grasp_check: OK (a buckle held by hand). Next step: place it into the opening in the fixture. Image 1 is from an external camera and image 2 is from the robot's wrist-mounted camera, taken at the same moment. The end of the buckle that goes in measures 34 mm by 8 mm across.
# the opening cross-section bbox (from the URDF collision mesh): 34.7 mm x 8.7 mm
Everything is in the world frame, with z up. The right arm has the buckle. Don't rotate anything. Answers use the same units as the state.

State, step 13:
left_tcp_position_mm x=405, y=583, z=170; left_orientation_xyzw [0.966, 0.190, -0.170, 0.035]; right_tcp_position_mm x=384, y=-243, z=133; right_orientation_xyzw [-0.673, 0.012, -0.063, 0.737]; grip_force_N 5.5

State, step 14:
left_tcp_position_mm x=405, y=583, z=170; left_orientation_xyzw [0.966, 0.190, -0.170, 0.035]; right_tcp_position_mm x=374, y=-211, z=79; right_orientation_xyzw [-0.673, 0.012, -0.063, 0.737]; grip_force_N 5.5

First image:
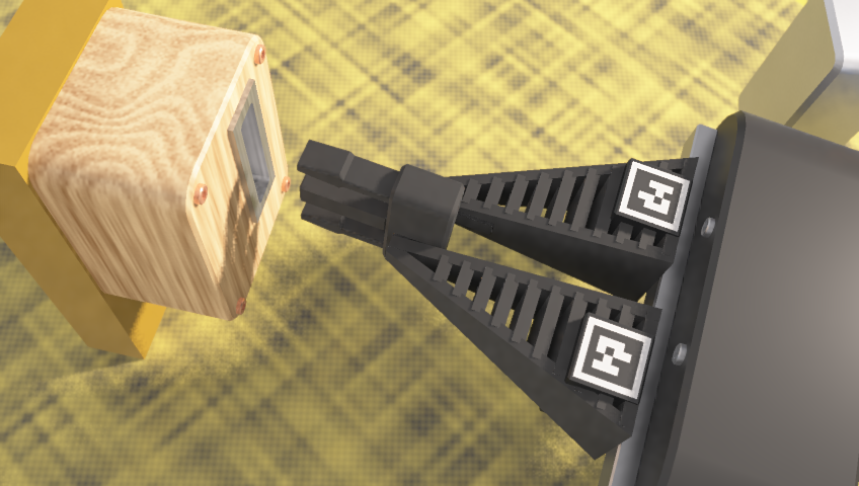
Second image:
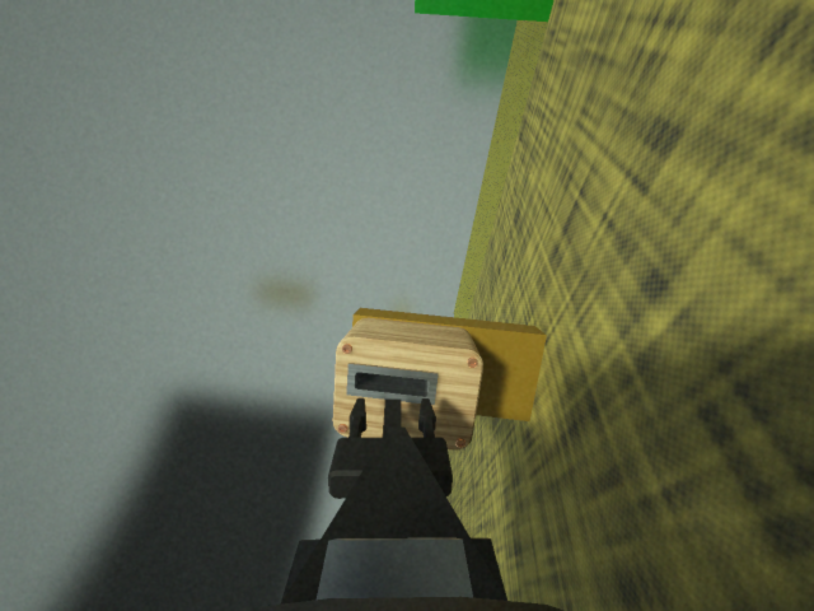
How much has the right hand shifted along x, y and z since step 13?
x=-10, y=32, z=-54
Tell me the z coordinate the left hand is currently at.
170
